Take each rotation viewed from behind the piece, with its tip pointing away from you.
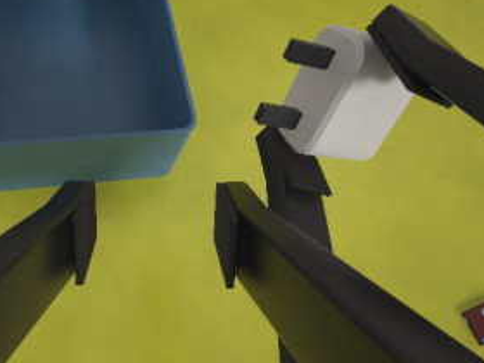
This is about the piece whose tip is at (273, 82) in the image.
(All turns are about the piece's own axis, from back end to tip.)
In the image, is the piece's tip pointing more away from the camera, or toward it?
toward
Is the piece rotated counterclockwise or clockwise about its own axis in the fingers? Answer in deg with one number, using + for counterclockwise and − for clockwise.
-17
